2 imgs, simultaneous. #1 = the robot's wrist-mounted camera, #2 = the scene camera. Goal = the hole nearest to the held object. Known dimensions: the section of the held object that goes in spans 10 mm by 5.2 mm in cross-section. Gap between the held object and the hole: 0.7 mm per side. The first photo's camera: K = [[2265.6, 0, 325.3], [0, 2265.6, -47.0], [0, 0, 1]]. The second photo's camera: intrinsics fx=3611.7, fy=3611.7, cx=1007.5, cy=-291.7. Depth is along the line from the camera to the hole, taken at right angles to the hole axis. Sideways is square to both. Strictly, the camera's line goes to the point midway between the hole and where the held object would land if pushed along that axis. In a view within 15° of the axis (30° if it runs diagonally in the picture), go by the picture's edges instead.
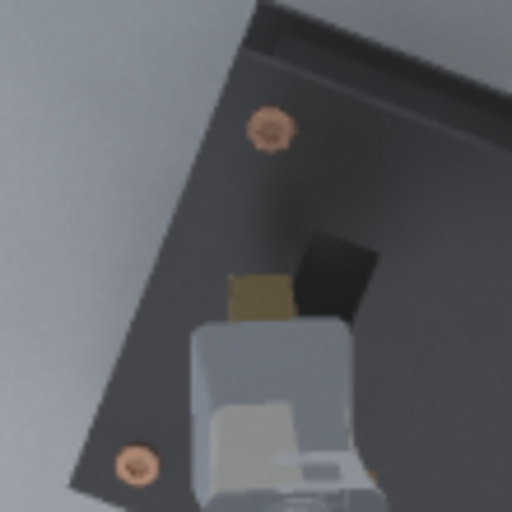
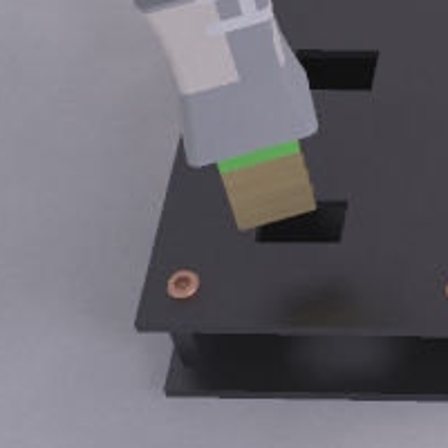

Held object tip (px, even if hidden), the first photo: [259, 325]
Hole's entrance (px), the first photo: [326, 293]
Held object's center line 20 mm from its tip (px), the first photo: [274, 435]
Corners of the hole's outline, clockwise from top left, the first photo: [314, 227], [381, 253], [337, 358], [271, 332]
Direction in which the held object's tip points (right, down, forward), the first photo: [-0.09, -0.28, 0.96]
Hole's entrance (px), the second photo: [301, 221]
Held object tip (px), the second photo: [275, 206]
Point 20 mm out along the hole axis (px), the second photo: [268, 133]
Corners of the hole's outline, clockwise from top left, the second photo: [263, 199], [348, 200], [339, 243], [253, 242]
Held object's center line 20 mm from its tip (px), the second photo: [240, 95]
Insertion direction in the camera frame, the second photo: [0.06, 0.66, 0.75]
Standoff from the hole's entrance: 11 mm
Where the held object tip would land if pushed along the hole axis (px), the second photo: [294, 255]
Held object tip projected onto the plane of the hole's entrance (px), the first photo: [273, 273]
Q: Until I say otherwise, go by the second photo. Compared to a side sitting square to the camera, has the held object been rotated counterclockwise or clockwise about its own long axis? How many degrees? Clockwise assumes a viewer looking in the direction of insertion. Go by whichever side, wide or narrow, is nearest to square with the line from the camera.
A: 4° clockwise
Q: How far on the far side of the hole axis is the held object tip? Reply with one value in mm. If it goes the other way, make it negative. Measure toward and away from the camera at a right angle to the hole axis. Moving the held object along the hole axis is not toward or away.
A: -5
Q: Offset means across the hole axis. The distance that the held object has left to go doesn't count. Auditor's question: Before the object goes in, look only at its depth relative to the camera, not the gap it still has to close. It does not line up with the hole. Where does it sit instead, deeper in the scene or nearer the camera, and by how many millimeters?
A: Nearer the camera, 5 mm
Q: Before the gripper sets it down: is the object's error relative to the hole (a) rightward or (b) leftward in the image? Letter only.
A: b
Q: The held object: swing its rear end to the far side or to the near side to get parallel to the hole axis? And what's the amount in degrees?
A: 10° to the near side
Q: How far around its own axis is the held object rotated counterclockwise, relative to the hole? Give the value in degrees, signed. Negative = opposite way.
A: 21
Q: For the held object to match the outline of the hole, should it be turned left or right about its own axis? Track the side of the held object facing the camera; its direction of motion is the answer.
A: Left
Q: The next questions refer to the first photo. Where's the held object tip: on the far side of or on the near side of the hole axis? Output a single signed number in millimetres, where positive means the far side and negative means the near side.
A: -1
